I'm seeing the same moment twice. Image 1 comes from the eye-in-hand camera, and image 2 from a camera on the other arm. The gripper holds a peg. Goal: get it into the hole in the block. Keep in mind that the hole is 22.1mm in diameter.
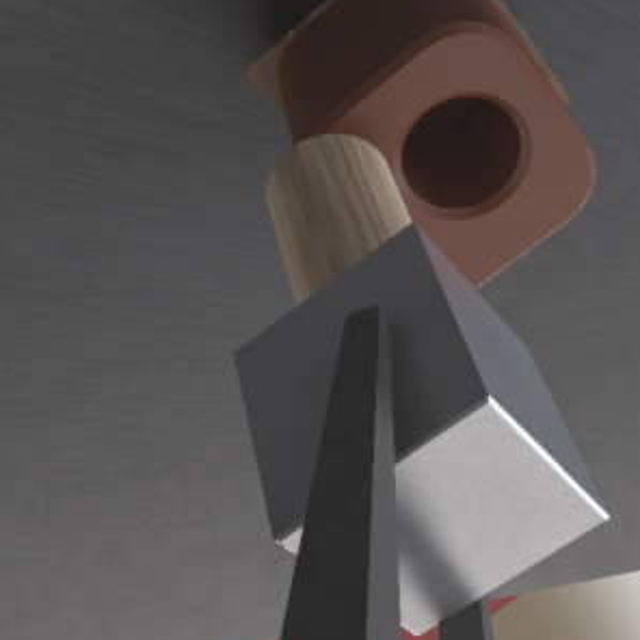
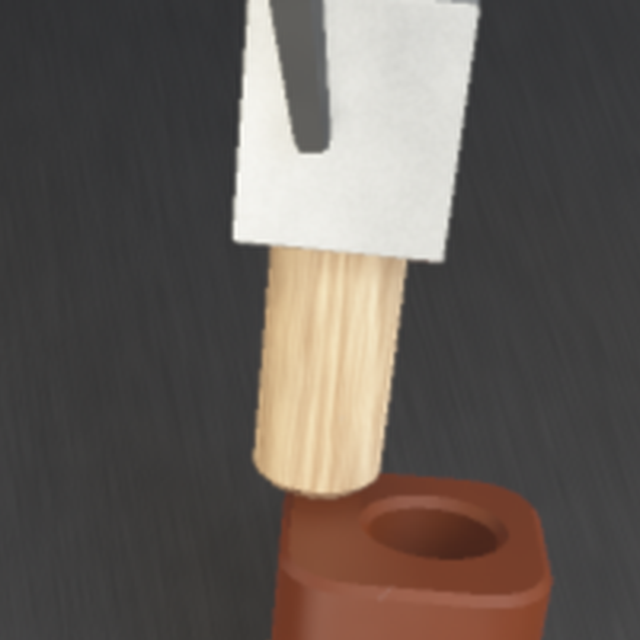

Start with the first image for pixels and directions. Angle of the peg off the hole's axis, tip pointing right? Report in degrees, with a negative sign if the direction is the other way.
-2
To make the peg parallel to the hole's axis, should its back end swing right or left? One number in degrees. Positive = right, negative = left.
-2
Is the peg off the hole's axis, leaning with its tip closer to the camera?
yes
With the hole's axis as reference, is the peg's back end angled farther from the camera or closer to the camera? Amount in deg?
4° farther
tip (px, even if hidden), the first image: (327, 183)
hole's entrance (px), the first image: (463, 158)
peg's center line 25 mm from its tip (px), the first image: (357, 268)
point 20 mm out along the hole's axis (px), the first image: (490, 217)
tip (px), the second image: (315, 473)
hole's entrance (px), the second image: (433, 526)
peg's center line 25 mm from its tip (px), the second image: (330, 336)
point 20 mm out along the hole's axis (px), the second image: (449, 412)
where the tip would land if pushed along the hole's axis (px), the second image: (314, 483)
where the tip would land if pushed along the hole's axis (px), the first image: (325, 178)
